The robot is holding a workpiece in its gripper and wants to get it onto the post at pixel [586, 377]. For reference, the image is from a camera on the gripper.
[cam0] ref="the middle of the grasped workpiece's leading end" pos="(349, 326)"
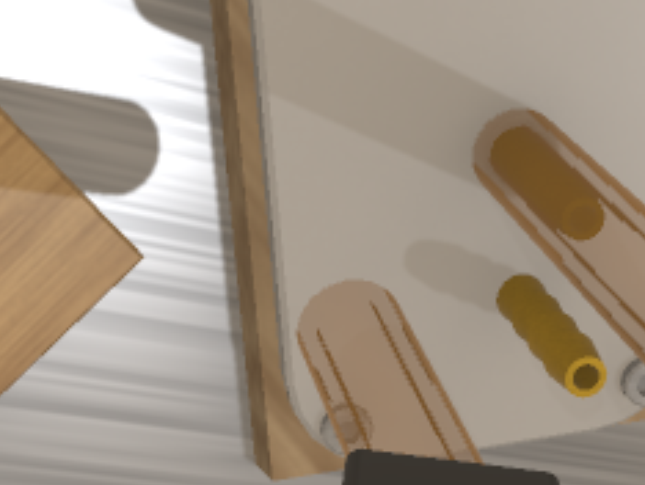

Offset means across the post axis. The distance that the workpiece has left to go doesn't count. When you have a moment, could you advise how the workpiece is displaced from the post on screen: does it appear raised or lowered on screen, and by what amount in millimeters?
Raised, 9.0 mm
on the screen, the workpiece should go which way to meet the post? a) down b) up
a
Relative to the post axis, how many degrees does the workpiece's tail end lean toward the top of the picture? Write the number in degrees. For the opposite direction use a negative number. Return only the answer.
-5
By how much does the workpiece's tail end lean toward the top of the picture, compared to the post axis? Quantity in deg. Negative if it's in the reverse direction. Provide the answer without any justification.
-5
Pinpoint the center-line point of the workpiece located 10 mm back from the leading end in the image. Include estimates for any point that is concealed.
(376, 382)
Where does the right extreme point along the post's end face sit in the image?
(607, 374)
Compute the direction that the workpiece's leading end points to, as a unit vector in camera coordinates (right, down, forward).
[-0.29, -0.45, 0.84]
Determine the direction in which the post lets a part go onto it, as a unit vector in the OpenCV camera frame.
[-0.29, -0.37, 0.88]
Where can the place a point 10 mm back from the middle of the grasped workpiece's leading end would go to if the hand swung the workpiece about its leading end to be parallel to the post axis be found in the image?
(375, 372)
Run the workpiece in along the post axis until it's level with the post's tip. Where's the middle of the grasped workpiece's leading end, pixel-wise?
(341, 313)
